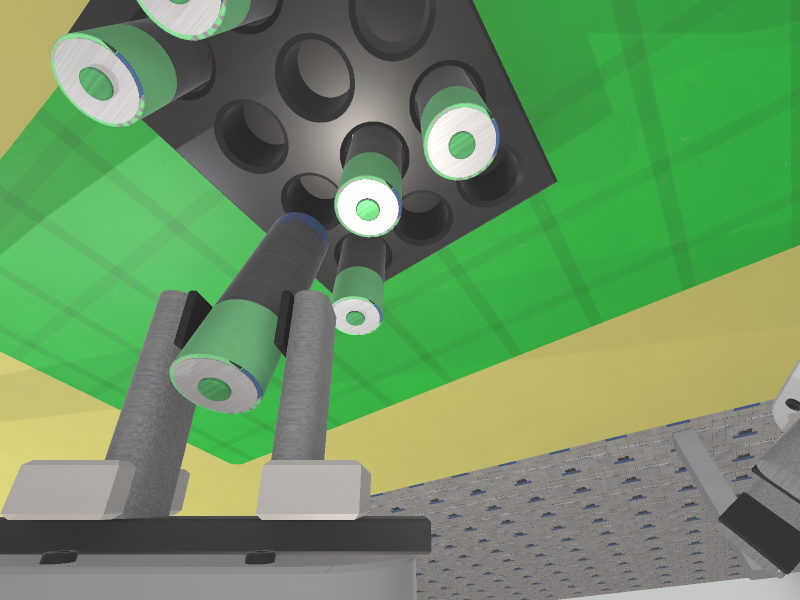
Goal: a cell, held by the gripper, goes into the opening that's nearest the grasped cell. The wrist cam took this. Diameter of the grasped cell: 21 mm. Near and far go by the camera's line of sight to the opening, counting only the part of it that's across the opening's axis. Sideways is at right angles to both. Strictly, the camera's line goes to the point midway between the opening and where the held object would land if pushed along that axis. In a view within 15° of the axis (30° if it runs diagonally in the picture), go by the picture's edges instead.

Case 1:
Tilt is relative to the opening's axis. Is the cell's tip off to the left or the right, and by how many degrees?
The right, 5°

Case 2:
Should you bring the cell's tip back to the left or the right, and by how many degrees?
The left, 5°
